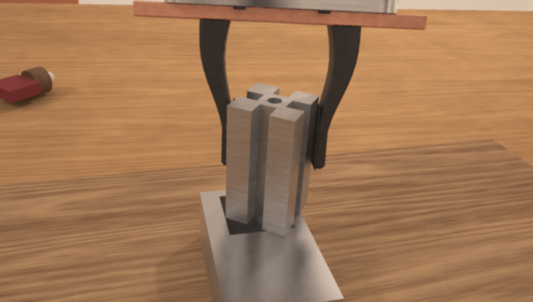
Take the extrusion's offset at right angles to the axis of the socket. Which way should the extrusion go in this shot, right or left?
It should go left.
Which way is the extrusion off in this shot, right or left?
It's off to the right.
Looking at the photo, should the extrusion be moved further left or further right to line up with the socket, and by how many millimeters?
Further left, 5.6 mm
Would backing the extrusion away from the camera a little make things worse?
Yes
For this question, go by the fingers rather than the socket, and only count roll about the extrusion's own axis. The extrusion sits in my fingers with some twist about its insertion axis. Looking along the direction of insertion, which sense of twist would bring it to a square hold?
Counterclockwise
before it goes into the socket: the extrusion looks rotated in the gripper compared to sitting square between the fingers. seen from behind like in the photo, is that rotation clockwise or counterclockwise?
clockwise
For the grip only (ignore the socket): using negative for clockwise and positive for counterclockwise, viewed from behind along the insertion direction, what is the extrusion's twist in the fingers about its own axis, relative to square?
-24.5°
